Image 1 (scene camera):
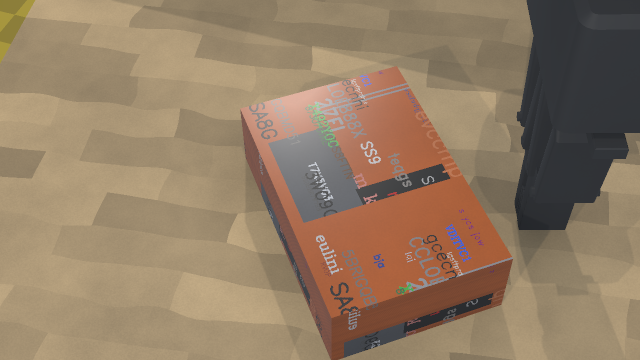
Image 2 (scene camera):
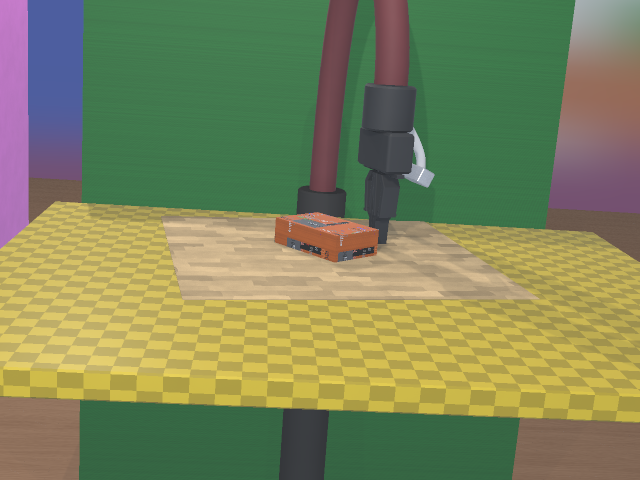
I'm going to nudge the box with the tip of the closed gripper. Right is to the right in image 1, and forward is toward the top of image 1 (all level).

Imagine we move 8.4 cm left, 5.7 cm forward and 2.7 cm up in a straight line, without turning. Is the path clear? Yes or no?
No
